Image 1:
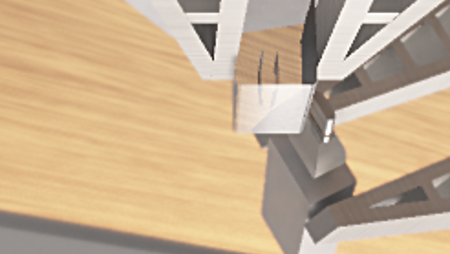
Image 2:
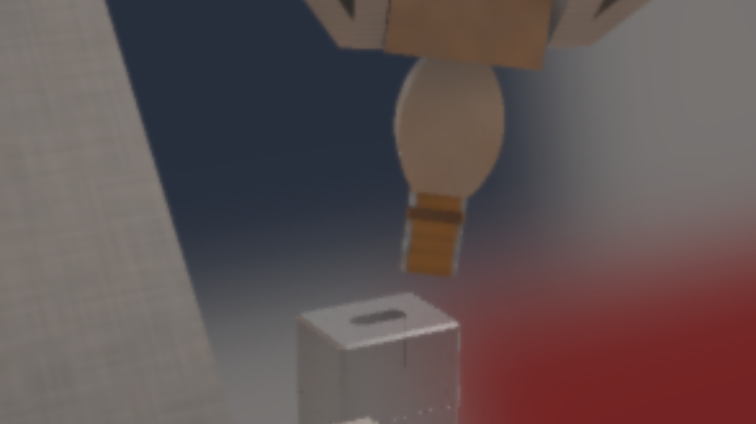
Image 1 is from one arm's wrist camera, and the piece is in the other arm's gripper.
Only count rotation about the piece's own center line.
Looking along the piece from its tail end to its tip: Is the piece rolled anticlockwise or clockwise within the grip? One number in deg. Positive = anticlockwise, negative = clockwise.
0.2
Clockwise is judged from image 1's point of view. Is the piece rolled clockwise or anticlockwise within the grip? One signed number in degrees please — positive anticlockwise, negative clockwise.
-0.2
